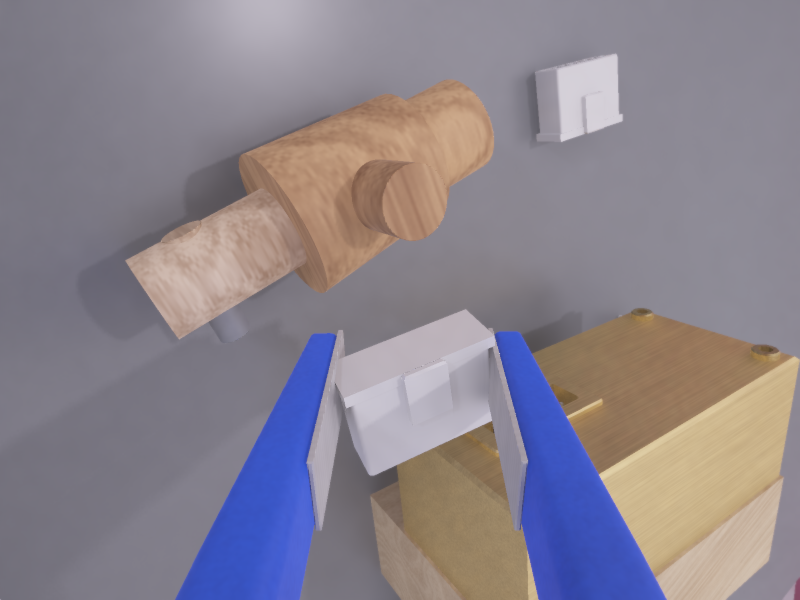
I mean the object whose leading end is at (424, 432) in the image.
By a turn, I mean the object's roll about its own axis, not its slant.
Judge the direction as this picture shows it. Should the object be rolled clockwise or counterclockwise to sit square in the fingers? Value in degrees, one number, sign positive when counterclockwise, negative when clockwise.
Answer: -25.3
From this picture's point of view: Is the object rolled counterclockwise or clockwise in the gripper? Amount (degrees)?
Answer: Counterclockwise, 25.3°
